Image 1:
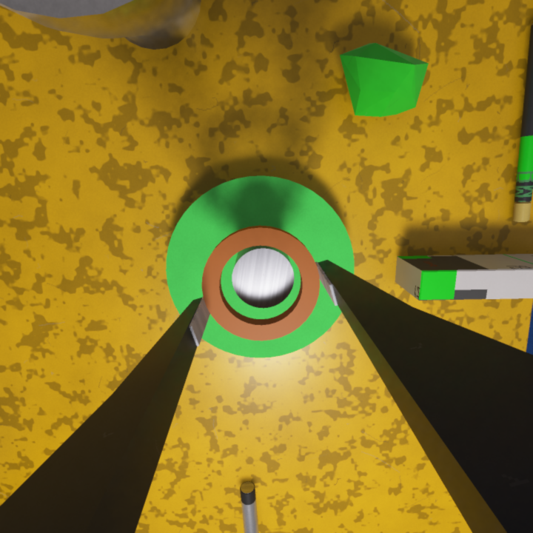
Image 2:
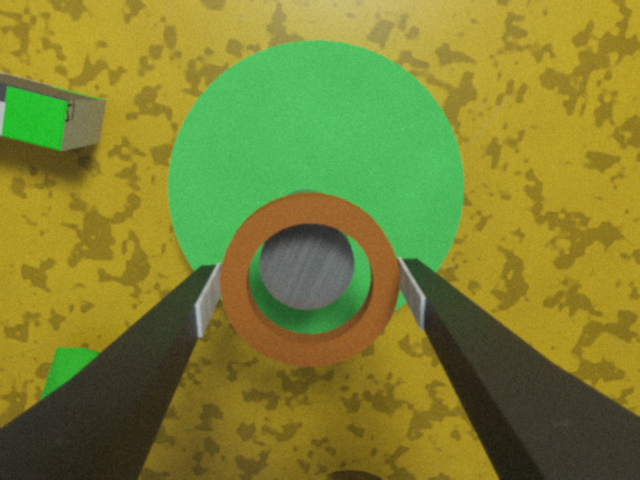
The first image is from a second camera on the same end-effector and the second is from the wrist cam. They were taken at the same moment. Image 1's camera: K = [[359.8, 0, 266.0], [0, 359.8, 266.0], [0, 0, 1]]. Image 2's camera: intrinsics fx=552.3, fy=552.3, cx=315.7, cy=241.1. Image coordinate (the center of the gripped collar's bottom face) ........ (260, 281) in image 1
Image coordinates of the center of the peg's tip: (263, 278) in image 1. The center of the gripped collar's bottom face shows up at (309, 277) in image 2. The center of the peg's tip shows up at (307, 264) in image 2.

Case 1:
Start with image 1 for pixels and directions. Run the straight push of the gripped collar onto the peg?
Yes. It's lined up and straight, so push it straight on.
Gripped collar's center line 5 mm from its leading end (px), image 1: (260, 285)
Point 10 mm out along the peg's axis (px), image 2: (307, 276)
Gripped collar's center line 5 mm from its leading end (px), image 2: (310, 283)
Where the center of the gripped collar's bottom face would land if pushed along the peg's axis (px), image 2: (309, 269)
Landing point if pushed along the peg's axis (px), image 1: (260, 276)
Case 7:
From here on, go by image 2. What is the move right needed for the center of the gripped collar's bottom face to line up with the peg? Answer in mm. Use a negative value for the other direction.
-0.7
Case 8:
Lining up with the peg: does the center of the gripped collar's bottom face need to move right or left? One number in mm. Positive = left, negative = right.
0.7
